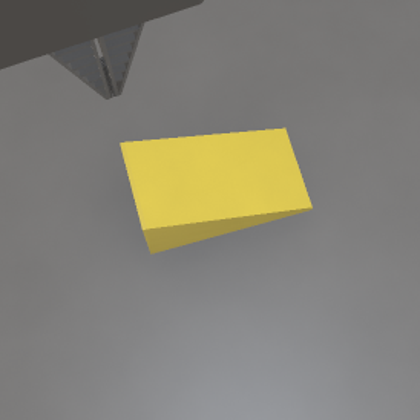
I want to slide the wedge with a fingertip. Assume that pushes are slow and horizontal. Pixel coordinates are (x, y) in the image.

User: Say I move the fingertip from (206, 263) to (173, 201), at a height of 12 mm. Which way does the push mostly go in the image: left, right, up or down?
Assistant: up

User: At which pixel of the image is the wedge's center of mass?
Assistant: (196, 187)

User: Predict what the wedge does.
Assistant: It slides, and turns clockwise by about 15° (seen from above).
